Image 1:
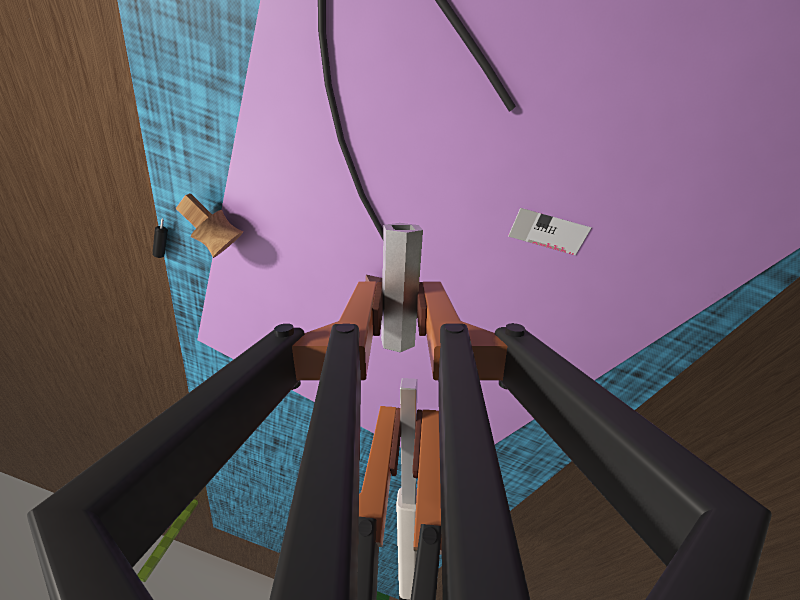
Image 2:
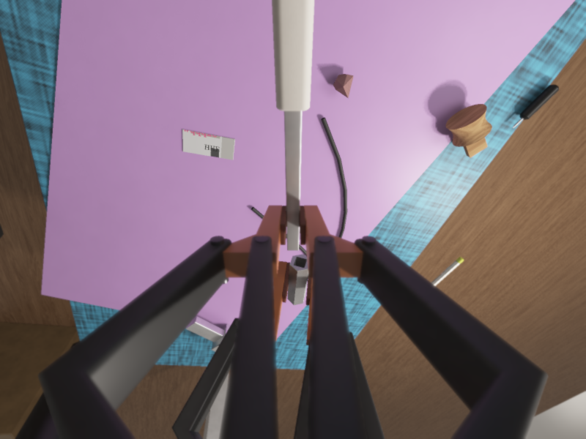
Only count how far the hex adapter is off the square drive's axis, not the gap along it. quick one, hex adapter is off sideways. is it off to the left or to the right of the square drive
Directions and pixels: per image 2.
to the right
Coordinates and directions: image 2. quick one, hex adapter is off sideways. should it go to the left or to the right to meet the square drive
to the left
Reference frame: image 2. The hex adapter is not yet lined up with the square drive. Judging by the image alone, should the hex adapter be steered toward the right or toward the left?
Toward the left
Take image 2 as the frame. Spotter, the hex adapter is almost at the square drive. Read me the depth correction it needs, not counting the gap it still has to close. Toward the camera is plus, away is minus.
+2.7 mm
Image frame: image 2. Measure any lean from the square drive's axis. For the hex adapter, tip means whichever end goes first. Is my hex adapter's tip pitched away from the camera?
No.
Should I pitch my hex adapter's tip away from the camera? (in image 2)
Yes.
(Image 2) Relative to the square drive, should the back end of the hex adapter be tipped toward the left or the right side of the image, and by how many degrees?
Toward the right side, 3 degrees
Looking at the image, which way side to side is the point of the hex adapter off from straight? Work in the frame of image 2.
Right
